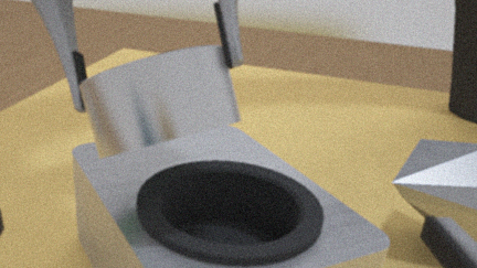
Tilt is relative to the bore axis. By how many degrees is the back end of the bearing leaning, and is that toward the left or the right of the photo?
19°, toward the left.
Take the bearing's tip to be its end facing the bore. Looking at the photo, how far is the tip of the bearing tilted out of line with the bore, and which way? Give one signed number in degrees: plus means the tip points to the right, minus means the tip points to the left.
19°
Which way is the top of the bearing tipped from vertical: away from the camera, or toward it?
away
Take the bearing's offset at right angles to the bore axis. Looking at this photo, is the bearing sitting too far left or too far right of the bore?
It's sitting too far left.
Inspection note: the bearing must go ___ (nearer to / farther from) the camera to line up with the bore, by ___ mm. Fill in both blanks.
Nearer to, 2.7 mm
